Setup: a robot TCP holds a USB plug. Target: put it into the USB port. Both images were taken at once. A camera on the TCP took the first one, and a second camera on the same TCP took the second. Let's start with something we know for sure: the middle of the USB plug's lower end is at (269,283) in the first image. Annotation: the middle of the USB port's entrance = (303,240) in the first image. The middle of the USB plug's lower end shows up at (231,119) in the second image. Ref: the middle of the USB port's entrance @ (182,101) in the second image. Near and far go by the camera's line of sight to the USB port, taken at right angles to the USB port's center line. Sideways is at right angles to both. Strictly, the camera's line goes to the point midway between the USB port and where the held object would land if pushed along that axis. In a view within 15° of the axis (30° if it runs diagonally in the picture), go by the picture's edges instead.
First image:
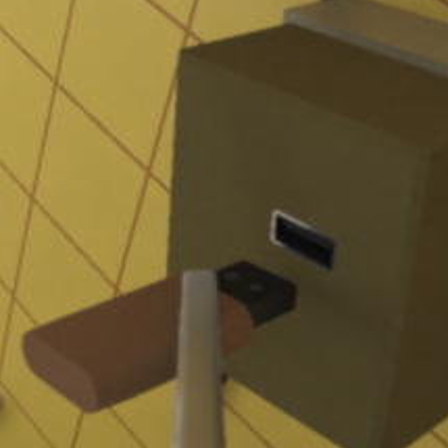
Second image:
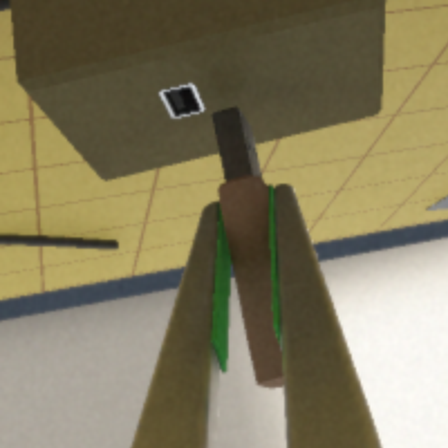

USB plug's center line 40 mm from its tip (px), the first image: (58,371)
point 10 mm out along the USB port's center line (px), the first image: (258,260)
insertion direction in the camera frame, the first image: [0.73, -0.14, 0.67]
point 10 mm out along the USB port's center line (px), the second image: (193,159)
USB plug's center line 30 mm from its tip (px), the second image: (271,307)
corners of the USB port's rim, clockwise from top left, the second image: (162,91), (190,84), (201,110), (175,116)
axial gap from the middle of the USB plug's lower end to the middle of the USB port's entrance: 4 mm
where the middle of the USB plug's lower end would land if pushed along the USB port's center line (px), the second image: (226,95)
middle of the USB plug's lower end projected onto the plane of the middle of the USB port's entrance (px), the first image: (288,274)
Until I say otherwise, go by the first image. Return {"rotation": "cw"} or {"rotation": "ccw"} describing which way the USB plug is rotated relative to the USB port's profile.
{"rotation": "ccw"}
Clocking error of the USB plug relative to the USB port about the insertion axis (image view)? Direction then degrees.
CCW 5.2 deg
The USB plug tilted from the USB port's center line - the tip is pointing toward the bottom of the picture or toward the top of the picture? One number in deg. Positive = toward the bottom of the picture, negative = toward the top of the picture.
1.1
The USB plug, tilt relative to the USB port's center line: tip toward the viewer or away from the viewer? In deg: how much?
toward, 1.2°
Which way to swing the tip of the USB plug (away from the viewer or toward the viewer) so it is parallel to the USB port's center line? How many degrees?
away, 1.2°
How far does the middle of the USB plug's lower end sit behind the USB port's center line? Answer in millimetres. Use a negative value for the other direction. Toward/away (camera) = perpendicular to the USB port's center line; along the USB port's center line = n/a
7
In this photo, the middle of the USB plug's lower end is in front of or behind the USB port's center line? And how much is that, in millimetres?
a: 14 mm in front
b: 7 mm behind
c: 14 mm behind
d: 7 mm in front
b
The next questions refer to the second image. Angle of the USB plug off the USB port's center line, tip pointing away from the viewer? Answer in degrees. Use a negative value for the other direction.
-1.6
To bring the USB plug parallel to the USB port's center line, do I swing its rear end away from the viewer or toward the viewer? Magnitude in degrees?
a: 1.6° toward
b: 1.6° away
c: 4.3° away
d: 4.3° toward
a
